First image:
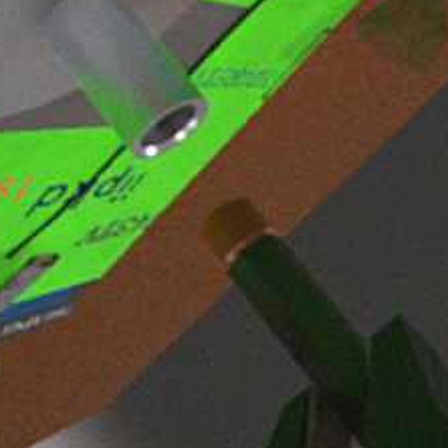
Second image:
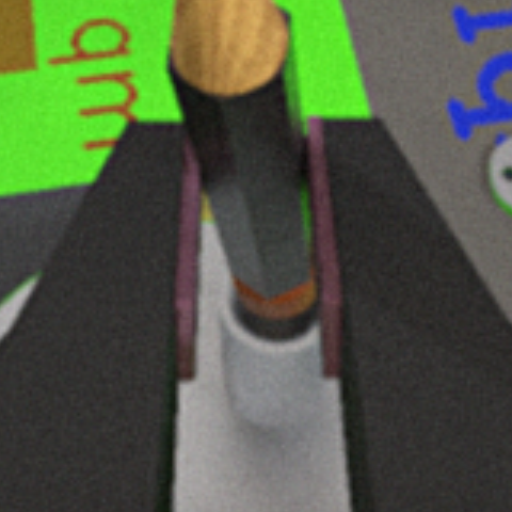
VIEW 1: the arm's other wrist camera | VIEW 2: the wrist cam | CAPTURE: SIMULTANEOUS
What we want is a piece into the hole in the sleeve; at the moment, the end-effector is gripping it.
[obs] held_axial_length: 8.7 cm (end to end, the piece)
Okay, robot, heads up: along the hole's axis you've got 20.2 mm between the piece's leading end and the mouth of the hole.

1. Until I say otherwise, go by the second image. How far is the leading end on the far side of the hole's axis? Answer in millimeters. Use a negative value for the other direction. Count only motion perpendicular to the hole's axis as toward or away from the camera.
-7.1
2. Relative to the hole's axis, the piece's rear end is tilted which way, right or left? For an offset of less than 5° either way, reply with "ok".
ok
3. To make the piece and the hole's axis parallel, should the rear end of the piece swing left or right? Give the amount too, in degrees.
right, 4°
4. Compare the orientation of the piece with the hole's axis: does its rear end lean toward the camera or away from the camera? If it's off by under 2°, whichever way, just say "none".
toward
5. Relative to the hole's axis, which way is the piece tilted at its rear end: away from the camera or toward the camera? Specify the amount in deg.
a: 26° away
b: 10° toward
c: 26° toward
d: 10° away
b
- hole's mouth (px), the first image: (171, 129)
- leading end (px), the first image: (224, 216)
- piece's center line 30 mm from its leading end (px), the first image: (332, 354)
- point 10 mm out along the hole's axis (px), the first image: (205, 172)
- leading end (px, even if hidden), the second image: (277, 276)
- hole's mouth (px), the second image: (277, 296)
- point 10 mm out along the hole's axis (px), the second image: (278, 262)
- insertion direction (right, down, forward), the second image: [0.00, 0.64, 0.77]
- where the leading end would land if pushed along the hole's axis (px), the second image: (276, 345)
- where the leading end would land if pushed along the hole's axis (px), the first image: (152, 125)
